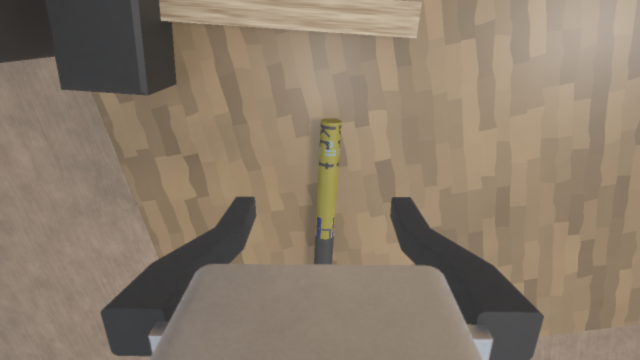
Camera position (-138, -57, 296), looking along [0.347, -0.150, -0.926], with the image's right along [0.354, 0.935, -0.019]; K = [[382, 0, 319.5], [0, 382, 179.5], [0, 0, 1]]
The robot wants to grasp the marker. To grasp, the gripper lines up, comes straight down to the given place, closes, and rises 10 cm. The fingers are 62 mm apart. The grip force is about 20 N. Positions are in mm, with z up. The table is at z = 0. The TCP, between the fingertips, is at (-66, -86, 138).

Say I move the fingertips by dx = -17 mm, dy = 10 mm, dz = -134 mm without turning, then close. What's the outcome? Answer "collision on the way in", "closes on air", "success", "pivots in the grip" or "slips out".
closes on air

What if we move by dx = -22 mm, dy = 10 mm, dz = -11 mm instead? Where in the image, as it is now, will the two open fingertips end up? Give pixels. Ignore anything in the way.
(261, 150) and (395, 150)

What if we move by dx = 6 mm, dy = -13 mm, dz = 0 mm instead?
(236, 226) and (368, 227)

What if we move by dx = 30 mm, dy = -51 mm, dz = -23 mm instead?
(202, 262) and (312, 262)

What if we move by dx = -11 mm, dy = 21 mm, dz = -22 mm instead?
(292, 156) and (417, 156)

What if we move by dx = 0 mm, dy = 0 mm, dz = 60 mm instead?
(222, 291) and (420, 293)

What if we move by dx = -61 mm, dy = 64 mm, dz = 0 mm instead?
(341, 20) and (506, 19)

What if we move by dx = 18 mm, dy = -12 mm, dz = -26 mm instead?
(256, 219) and (370, 220)

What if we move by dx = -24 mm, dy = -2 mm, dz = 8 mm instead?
(224, 169) and (372, 170)
